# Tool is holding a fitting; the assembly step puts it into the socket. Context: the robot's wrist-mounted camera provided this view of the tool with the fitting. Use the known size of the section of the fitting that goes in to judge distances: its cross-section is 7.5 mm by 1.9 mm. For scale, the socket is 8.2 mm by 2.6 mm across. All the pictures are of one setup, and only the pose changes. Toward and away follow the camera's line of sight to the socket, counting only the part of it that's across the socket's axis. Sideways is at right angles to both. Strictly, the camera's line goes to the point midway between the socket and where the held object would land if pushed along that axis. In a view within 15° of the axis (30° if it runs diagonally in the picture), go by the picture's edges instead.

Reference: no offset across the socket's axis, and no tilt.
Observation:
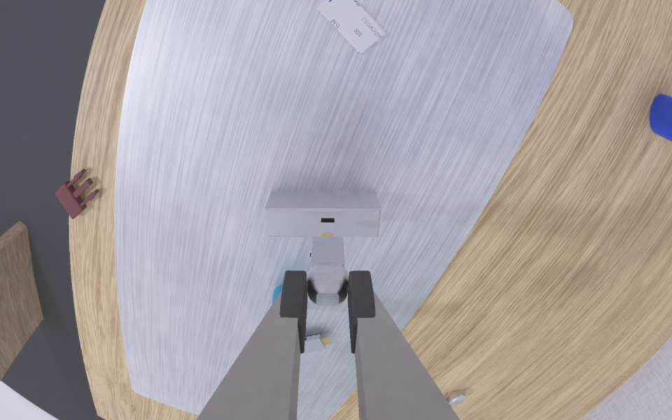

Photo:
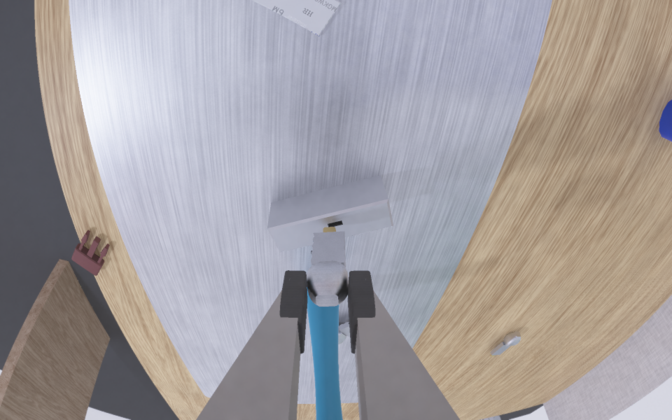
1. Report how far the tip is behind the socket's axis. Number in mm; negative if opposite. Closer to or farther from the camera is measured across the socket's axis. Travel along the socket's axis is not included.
0.5
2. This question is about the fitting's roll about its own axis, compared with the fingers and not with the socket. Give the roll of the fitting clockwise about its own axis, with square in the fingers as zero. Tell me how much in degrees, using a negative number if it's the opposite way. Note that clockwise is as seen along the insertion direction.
-5
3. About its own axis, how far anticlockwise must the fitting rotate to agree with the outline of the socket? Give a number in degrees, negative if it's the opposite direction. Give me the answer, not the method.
10

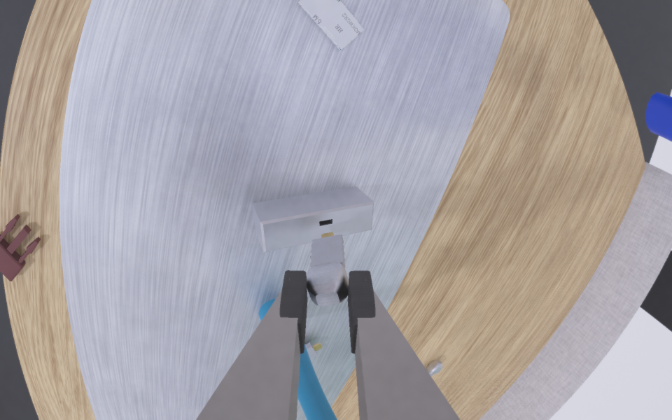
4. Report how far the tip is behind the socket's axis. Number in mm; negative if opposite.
0.6
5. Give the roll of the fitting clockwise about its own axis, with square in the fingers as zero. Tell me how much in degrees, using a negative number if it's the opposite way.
-13
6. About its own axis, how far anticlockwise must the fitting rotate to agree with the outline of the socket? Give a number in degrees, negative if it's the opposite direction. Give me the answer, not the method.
-13

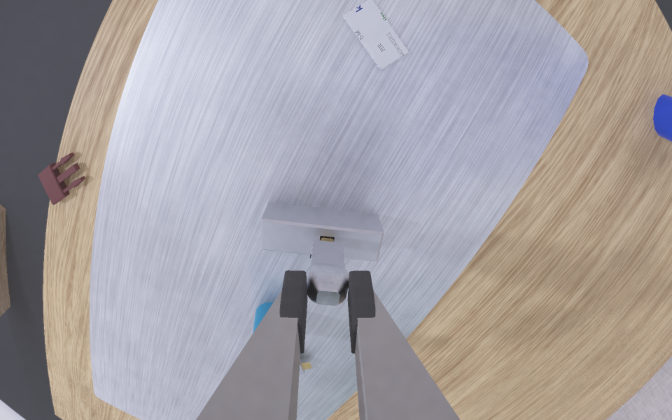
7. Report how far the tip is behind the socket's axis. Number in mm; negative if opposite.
0.1
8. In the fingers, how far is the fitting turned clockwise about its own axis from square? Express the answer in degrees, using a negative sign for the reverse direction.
7
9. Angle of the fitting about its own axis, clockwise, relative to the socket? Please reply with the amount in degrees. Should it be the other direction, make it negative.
0

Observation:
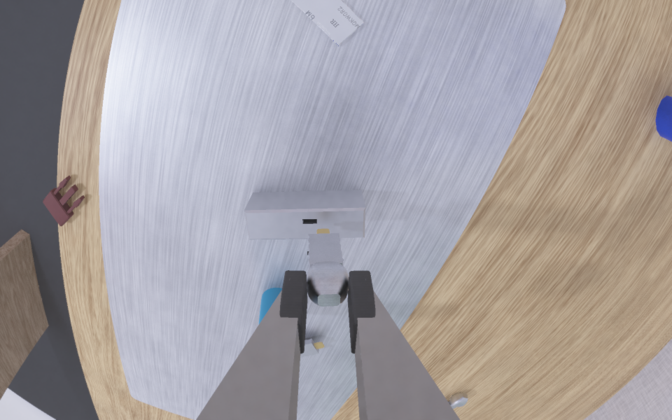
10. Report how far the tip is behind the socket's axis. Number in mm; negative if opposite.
0.8
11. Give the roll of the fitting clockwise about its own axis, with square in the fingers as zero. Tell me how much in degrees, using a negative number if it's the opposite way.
0
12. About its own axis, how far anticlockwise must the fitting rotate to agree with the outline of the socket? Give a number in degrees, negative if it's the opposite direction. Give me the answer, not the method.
2

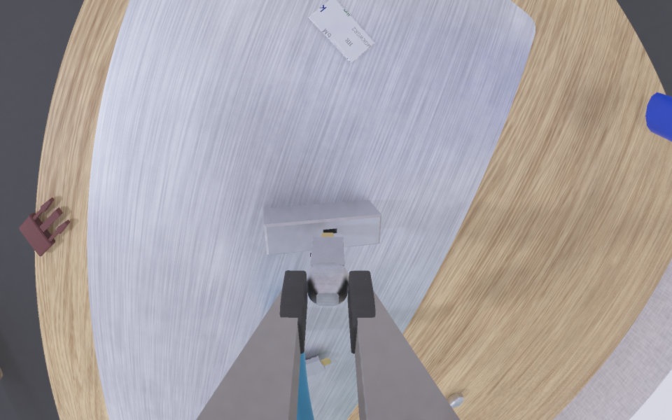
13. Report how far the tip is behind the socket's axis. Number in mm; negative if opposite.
-3.4
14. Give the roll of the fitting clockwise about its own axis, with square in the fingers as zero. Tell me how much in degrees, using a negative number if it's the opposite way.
0
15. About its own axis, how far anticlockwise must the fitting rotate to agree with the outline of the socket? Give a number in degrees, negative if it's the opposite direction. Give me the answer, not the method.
0
